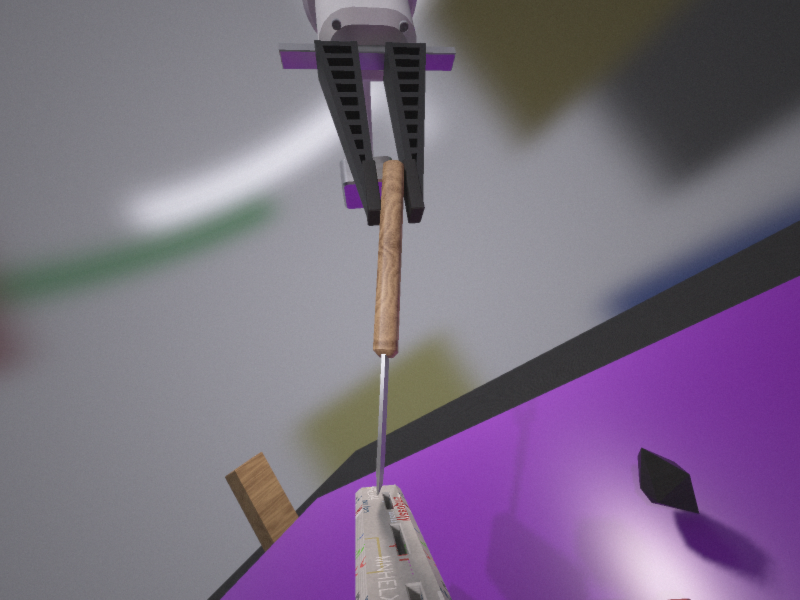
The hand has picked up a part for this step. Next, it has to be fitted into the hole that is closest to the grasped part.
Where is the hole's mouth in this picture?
(388, 500)
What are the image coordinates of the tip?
(379, 489)
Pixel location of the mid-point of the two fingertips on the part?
(395, 217)
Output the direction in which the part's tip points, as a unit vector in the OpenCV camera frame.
[-0.03, 0.96, -0.27]
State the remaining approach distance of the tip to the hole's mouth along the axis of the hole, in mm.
4.0 mm
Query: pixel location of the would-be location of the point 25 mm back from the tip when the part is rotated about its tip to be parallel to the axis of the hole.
(377, 414)
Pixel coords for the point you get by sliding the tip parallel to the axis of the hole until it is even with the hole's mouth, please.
(380, 502)
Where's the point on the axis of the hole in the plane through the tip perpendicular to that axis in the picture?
(387, 487)
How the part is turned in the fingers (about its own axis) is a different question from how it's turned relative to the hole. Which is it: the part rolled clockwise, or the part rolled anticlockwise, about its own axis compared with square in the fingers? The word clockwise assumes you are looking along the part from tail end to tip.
Clockwise
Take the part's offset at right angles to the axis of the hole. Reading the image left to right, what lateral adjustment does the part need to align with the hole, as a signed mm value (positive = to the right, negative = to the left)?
+2.8 mm
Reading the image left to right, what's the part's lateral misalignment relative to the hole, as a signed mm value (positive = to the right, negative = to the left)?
-2.8 mm
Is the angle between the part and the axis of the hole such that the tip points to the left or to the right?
Left
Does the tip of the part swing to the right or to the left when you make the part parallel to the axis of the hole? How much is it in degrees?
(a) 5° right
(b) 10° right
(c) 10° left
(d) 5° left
a
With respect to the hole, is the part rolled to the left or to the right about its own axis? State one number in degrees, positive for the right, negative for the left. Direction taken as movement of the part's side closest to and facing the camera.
-10
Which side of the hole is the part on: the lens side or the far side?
the lens side
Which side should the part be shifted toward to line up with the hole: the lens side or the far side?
the far side
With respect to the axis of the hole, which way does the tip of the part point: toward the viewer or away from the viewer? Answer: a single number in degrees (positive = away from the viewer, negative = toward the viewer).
0
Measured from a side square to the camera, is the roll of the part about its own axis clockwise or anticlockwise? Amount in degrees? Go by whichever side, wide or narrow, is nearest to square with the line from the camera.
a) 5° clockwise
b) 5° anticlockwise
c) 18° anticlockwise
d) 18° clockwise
a
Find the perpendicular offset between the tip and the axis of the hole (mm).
3.3
